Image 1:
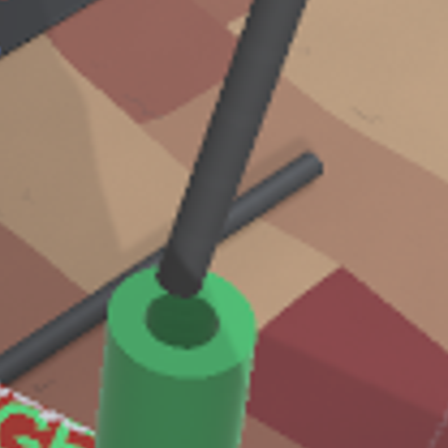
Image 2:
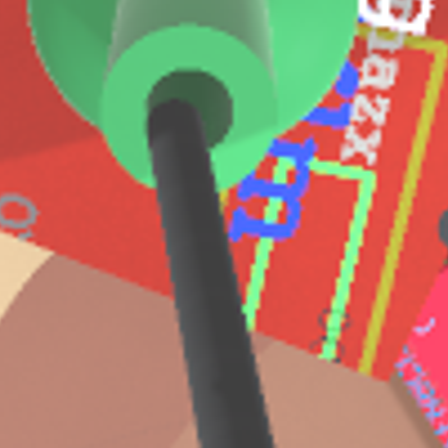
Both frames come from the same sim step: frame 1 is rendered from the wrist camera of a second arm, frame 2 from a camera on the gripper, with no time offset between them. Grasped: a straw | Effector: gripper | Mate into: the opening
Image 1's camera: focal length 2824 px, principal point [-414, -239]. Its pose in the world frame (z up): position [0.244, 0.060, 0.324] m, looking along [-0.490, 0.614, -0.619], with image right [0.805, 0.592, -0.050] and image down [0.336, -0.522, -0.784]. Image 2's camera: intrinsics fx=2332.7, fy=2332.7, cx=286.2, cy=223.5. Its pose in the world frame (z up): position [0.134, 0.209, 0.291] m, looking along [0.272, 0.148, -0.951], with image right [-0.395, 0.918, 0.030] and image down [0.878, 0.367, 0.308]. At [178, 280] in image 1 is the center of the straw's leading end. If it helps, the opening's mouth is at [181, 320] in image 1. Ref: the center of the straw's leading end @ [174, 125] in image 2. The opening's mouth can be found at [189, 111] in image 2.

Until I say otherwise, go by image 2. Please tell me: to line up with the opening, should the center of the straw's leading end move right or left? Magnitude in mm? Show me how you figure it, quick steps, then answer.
Leading end at [174, 125], opening at [189, 111]
Gap along the axis ≈ 6.5 mm
Pushed straight in, it lands at [175, 102]
Its miss has a component of 14.3 px left
Scale that way ≈ 13.15 px/mm
Offset = 14.3 / 13.15 = 1.1 mm
=> Right, 1.1 mm
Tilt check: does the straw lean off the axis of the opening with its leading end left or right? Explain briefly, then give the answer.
Leading end at [174, 125]
30 mm back along its center line: [213, 328]
If it were straight, that would be at [166, 257]
The difference has a component of 51.3 px right
At about 16.23 px/mm, that's 51.3 / 16.23 = 3.2 mm
Its rear end leans asin(3.2 / 30) = 6° that way, so its leading end points left
=> Left
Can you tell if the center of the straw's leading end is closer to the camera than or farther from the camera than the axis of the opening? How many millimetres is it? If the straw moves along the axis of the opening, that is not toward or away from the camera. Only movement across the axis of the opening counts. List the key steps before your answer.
Image 2: leading end at [174, 125], opening at [189, 111]
Image 1: leading end at [178, 280], opening at [181, 320]
Let g be the gap along the axis, d the offset away from image 2's camera, and s the offset to the right in image 2
s ≈ -1.1 mm
In image 2 it looks 1.0 mm out along the axis: 0.26 g + 0.96 d + 0.01 s = 1.0
In image 1 it looks 3.5 mm out along the axis: 0.66 g - 0.03 d + 0.75 s = 3.5
Solving: g = 6.5 mm, d = -0.7 mm
=> Closer, 0.7 mm
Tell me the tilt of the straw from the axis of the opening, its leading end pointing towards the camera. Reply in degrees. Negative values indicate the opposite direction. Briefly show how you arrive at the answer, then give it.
If it were straight, the straw would be seen about 16° from end-on
It's seen about 25° from end-on
Its rear end leans 25 - 16 = 9° farther from the camera, so its leading end points closer to the camera
=> 9
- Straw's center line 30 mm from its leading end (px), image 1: [268, 32]
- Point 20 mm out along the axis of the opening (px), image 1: [200, 171]
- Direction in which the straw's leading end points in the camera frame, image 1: [-0.13, 0.81, 0.57]
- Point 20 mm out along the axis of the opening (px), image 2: [186, 189]
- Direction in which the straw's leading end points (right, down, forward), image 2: [-0.12, -0.46, 0.88]
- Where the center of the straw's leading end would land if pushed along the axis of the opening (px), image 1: [173, 327]
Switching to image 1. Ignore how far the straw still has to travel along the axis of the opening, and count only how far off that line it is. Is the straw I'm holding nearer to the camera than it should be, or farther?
It's nearer than it should be.
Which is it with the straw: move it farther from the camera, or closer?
Move it farther from the camera, 1.1 mm.
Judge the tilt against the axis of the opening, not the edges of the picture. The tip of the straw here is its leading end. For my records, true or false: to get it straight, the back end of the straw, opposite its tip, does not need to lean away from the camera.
True
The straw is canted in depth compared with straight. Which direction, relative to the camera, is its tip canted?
Toward the camera
